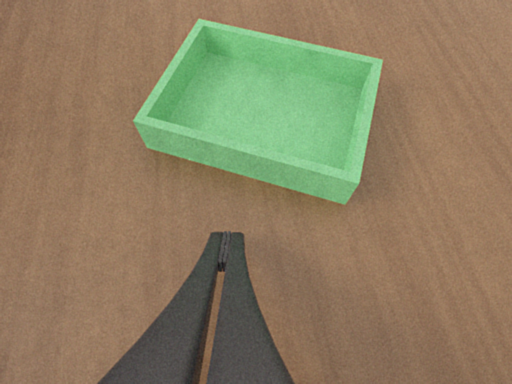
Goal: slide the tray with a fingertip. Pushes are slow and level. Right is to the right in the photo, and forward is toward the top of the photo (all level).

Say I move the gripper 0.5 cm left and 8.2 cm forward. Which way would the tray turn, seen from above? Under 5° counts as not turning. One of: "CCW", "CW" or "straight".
CW

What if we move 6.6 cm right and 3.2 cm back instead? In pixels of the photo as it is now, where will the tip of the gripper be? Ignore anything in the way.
[425, 329]
